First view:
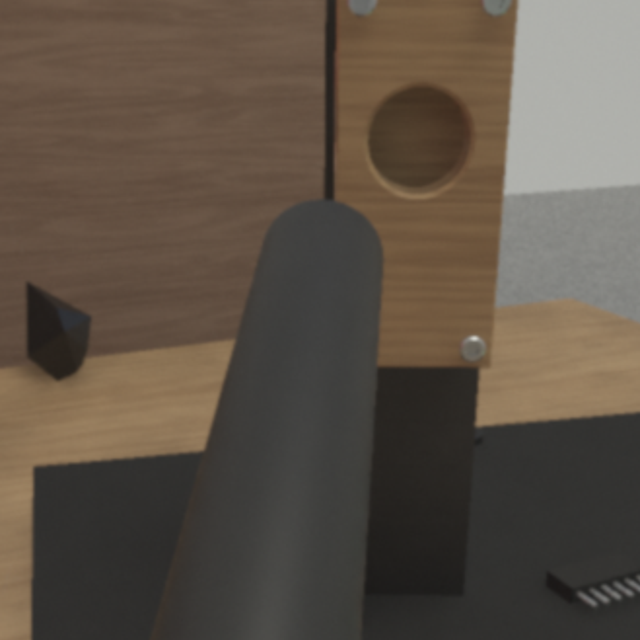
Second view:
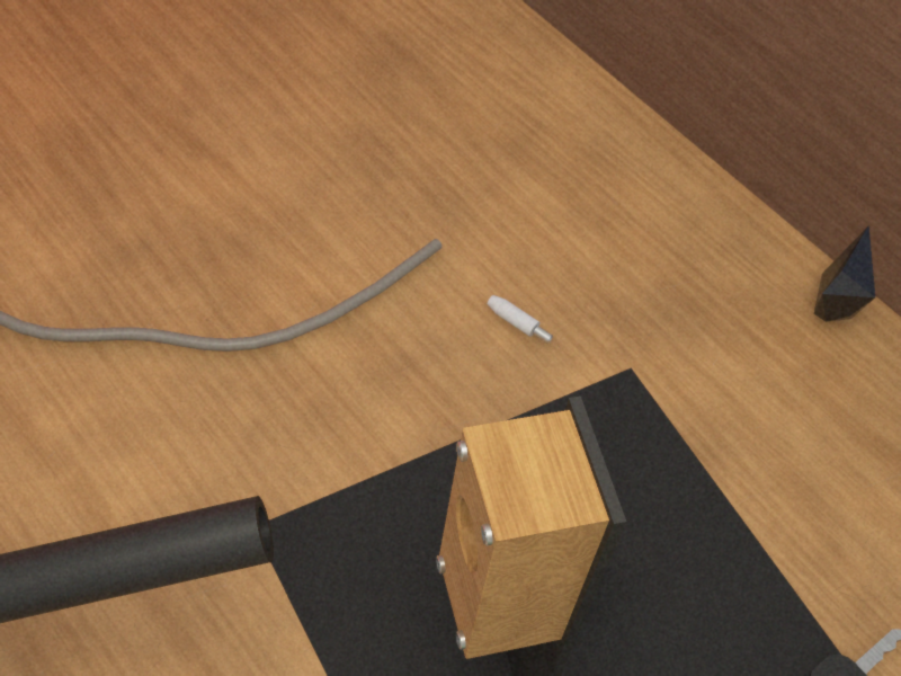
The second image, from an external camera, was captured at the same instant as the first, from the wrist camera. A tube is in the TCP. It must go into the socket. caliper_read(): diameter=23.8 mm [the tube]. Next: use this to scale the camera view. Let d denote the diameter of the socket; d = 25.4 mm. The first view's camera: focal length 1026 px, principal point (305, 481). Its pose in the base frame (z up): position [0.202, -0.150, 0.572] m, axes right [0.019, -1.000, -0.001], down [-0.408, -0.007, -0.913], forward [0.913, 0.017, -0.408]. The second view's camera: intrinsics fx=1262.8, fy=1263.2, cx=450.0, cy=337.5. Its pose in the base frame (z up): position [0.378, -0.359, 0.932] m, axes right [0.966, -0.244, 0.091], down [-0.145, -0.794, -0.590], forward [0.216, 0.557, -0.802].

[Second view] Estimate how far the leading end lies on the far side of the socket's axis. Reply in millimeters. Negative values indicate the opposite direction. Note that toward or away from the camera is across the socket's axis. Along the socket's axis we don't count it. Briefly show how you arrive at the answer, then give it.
Leading end at (264, 528), socket at (466, 535)
Gap along the axis ≈ 66.1 mm
Pushed straight in, it lands at (446, 496)
Its miss has a component of 13.3 px further from the camera
Scale that way ≈ 0.56 px/mm
Offset = 13.3 / 0.56 = 23.8 mm
So: +23.8
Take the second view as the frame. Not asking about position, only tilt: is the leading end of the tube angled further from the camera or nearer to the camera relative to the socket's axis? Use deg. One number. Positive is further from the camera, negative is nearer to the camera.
-14
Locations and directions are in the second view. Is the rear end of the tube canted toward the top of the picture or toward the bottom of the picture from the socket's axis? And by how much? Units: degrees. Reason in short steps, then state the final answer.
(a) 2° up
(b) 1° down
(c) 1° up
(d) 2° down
Leading end at (264, 528)
50 mm back along its center line: (126, 560)
If it were straight, that would be at (119, 554)
The difference has a component of 6.1 px toward the bottom of the picture
At about 2.9 px/mm, that's 6.1 / 2.9 = 2.1 mm
Its rear end leans asin(2.1 / 50) = 2° that way, so its leading end points toward the top of the picture
So: d
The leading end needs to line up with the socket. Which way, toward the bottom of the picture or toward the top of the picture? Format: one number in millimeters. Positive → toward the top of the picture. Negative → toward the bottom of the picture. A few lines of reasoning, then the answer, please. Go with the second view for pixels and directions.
Leading end at (264, 528), socket at (466, 535)
Gap along the axis ≈ 66.1 mm
Pushed straight in, it lands at (446, 496)
Its miss has a component of 41.4 px toward the top of the picture
Scale that way ≈ 2.86 px/mm
Offset = 41.4 / 2.86 = 14.5 mm
So: -14.5
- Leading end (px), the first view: (322, 258)
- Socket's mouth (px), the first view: (419, 141)
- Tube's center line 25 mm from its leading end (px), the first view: (311, 321)
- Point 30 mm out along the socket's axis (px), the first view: (430, 156)
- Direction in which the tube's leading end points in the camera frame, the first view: [0.09, -0.61, 0.79]
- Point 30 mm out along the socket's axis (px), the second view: (381, 550)
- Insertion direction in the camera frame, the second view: [0.97, -0.14, 0.22]
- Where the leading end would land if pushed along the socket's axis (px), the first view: (323, 203)
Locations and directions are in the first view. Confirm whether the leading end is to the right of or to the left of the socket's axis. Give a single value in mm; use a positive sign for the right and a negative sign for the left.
-23.6
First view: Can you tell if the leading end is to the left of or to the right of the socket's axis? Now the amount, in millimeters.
23.6 mm left
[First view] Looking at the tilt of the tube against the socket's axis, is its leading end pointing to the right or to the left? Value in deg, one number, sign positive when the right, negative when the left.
+4
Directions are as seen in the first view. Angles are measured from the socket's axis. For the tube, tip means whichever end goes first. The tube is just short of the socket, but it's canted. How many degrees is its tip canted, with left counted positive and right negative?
-4°
